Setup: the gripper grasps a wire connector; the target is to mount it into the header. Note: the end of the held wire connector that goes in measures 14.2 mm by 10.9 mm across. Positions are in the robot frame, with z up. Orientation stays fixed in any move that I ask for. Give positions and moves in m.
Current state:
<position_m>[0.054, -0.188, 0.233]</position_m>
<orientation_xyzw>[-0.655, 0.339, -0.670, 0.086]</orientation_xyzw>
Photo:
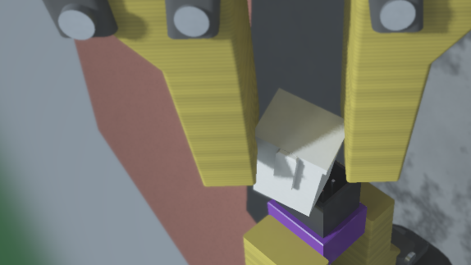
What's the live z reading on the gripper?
0.233 m

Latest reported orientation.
[-0.655, 0.339, -0.670, 0.086]
